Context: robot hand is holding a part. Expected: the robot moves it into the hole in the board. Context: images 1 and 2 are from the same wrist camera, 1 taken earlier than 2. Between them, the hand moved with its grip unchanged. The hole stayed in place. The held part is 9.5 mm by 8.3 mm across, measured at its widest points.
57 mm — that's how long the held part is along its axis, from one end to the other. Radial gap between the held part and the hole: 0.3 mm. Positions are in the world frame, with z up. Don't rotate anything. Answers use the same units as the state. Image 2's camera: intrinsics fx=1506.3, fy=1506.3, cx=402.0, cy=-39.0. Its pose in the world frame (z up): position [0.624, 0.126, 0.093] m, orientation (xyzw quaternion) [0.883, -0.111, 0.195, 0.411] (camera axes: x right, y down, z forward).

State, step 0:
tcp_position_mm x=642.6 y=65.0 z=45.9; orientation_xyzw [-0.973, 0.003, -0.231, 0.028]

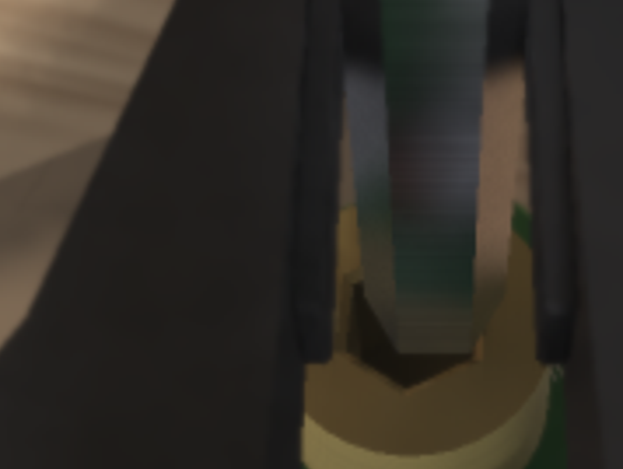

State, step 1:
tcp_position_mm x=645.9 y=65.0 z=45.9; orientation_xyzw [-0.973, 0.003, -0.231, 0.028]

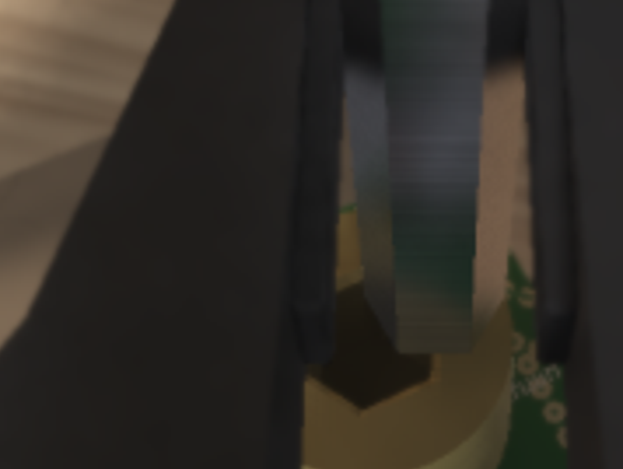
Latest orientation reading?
[-0.973, 0.003, -0.231, 0.028]
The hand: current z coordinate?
45.9
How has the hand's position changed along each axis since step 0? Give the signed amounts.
x=3.3 y=0.0 z=0.0
